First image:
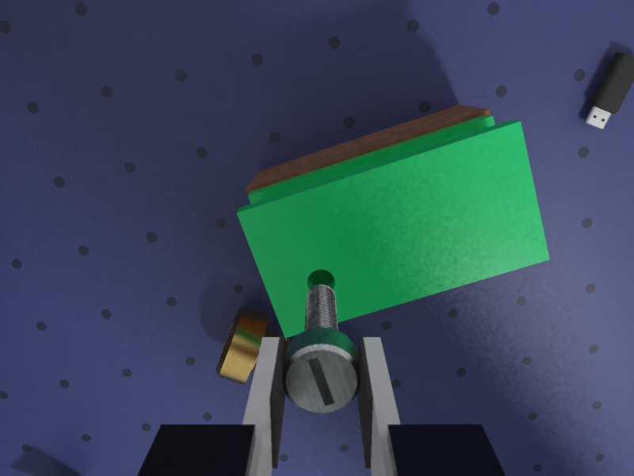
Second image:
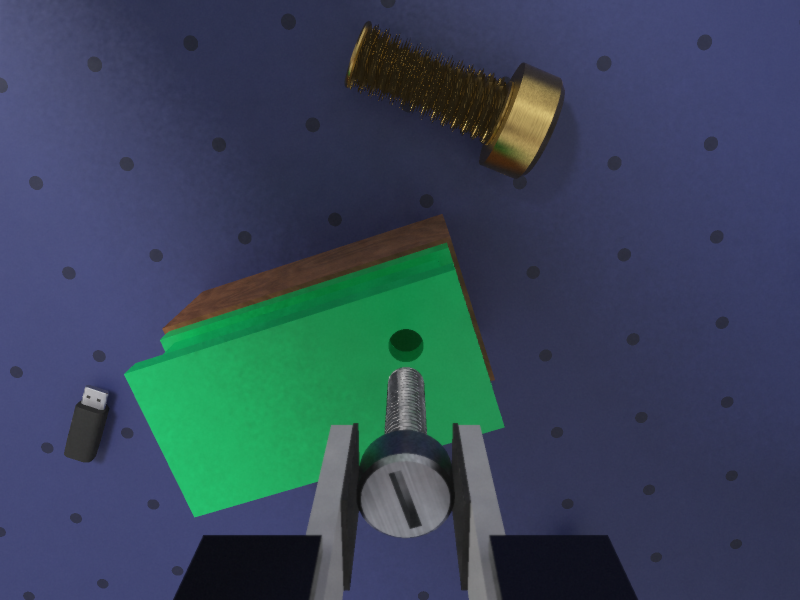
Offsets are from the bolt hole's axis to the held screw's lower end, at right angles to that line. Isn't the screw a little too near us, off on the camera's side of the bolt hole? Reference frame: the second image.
No
